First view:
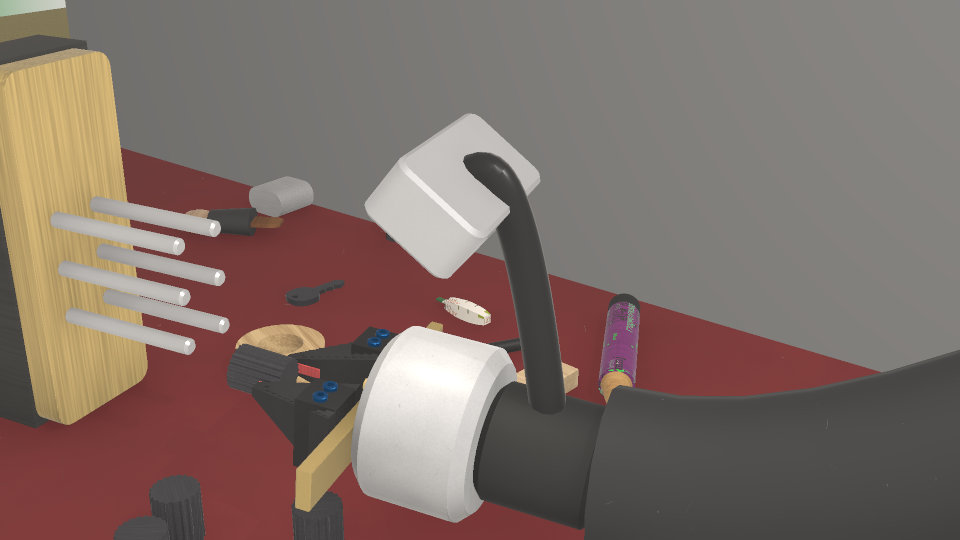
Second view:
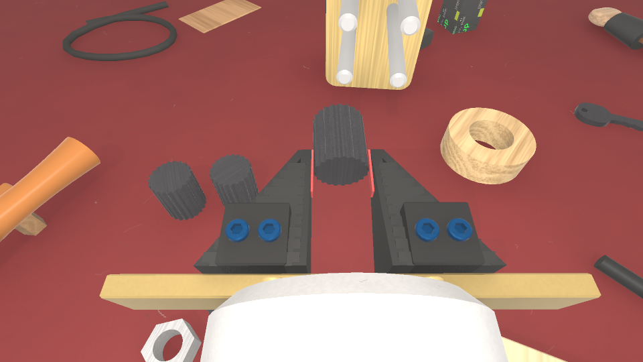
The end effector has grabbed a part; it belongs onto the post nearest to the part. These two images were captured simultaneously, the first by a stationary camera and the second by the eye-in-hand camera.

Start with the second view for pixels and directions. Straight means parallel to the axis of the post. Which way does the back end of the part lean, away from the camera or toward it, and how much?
Away from the camera, 7 degrees.
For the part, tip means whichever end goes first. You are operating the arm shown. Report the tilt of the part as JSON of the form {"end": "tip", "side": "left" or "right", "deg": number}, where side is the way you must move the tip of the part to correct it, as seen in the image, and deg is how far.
{"end": "tip", "side": "right", "deg": 8}
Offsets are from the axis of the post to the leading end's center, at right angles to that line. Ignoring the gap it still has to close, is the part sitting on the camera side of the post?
No
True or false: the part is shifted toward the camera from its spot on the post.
False
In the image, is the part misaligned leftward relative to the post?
Yes
